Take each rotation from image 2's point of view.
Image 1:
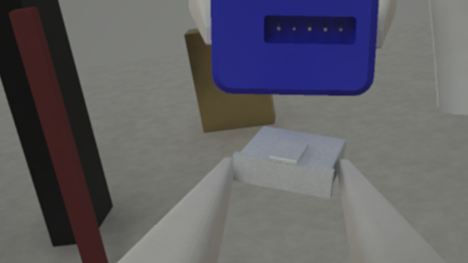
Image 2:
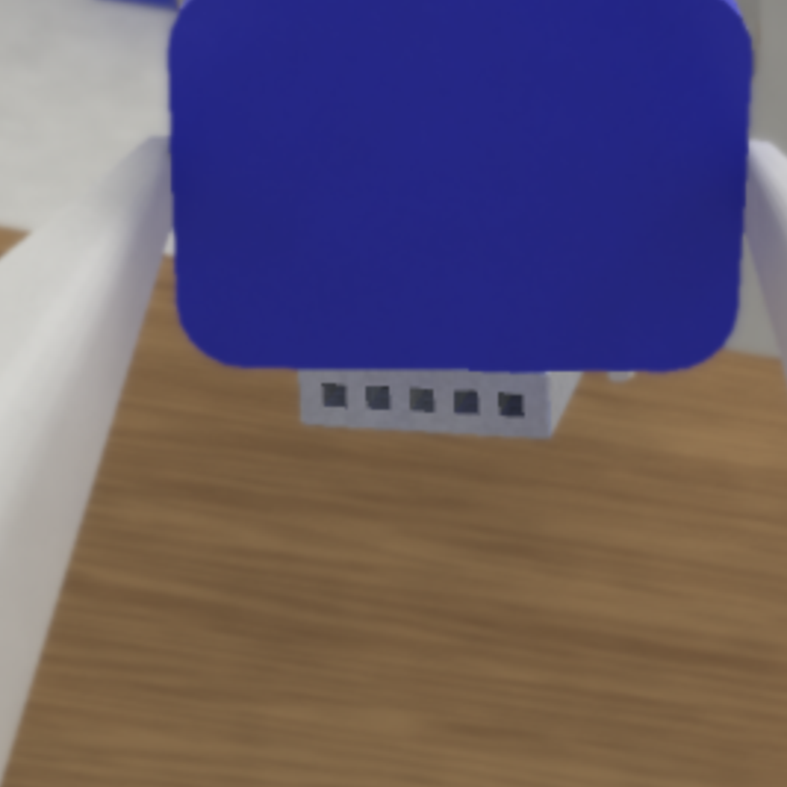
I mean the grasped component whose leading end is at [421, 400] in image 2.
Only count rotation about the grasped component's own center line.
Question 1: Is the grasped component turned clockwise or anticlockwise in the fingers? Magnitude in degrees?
Anticlockwise, 4°
